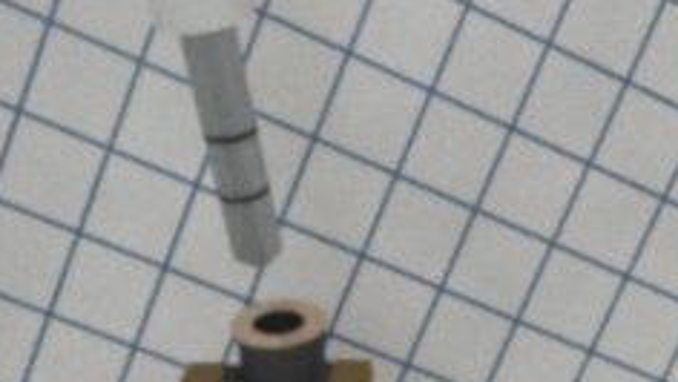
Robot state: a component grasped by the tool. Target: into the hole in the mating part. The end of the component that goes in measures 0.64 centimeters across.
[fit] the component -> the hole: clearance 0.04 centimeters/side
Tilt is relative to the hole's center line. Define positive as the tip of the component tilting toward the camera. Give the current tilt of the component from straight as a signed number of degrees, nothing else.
-3

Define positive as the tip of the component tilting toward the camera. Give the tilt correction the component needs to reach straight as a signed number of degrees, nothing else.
3

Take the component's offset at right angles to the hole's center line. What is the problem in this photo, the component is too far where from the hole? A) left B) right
A

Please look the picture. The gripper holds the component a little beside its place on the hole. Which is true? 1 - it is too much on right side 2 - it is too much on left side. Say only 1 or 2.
2

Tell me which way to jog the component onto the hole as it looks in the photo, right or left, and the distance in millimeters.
Right, 1 millimeter

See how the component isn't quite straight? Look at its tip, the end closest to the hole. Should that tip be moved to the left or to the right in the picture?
Left

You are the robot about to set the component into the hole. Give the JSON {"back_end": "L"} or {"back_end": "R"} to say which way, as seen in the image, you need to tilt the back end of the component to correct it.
{"back_end": "R"}

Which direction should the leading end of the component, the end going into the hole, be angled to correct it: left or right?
left
